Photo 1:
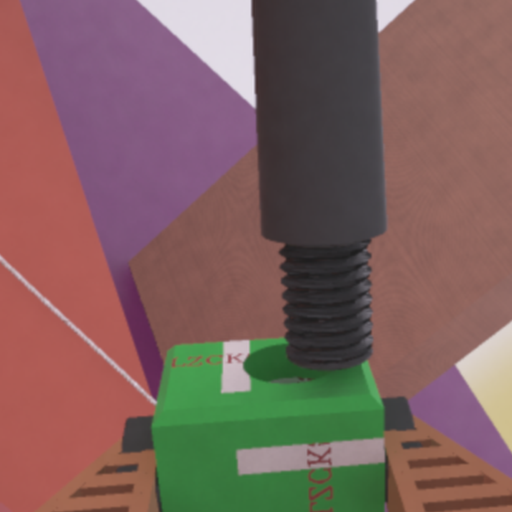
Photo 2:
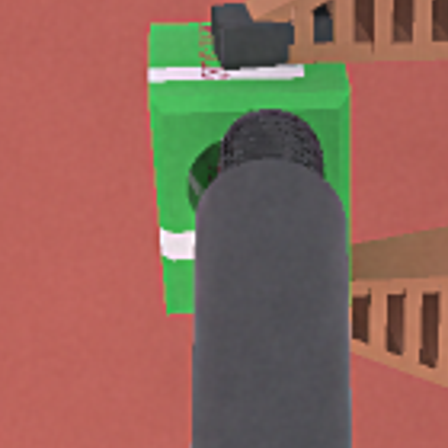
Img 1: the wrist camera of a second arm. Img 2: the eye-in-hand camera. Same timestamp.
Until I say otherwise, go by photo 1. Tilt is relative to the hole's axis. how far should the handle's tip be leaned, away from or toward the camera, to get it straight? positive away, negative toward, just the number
+3.0°
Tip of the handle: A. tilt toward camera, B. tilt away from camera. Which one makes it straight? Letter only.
B
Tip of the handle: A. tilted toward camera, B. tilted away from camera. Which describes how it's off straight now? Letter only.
A
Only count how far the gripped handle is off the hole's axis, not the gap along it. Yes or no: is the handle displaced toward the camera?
Yes
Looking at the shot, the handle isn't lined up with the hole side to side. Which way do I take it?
Left
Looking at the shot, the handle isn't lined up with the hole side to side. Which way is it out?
Right
